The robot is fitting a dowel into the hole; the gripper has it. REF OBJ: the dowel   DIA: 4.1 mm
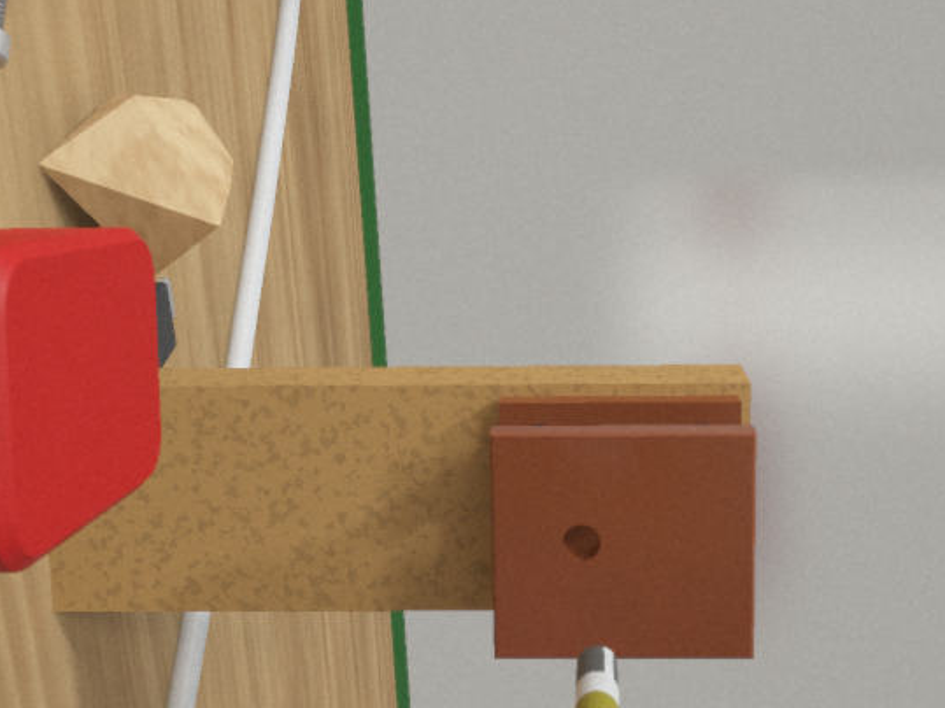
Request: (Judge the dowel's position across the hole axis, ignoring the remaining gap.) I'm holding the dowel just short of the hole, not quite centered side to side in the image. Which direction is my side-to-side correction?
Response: Leftward.
